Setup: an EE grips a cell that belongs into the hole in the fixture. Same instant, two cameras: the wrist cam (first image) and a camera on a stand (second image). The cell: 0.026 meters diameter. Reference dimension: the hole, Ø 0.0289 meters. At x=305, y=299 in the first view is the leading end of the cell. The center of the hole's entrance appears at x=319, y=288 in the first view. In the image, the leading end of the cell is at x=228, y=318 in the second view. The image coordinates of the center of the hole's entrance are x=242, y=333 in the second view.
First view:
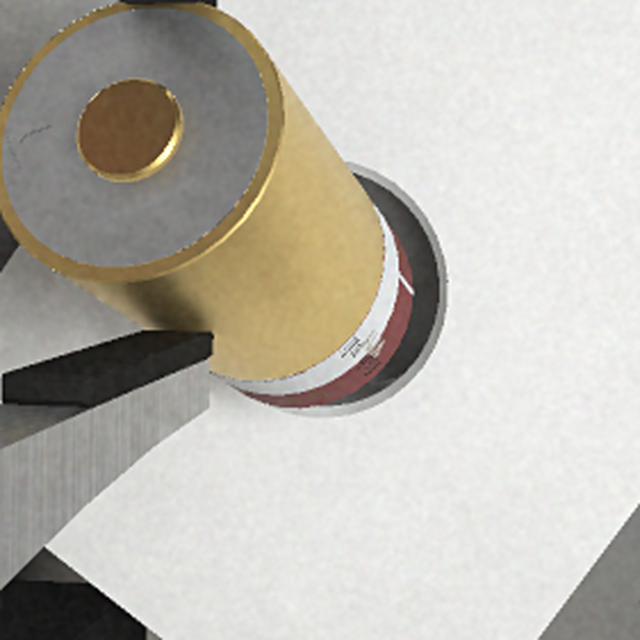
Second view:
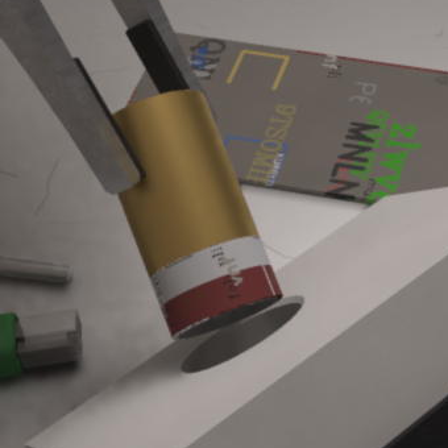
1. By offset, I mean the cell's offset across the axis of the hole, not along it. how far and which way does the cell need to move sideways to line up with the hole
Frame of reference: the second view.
1.0 mm right

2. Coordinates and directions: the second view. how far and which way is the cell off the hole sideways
1.0 mm left

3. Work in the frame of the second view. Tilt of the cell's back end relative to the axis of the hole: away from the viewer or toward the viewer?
Away

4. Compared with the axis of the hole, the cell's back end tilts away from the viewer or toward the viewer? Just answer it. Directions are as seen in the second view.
Away

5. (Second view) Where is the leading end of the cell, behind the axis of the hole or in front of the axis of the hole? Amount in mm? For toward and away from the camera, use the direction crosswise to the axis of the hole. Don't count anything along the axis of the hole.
0.4 mm in front

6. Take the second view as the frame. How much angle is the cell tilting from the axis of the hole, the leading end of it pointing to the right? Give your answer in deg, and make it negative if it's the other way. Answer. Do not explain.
-9

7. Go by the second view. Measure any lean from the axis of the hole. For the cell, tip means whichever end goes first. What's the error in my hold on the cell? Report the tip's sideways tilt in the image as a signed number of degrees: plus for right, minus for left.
-9°

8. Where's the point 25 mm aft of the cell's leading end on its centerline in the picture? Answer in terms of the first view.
x=233, y=229

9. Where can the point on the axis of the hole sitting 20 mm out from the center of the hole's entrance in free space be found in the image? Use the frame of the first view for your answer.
x=274, y=303

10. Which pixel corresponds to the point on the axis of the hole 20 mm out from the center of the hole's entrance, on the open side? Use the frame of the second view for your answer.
x=197, y=256

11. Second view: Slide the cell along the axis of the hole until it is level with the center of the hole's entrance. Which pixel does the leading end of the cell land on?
x=239, y=336

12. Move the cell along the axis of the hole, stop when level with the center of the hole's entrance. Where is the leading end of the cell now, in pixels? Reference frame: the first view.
x=314, y=295

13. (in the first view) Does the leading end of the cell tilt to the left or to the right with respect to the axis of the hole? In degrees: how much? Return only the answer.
3° right

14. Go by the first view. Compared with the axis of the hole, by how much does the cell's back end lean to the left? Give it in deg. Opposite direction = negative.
+3
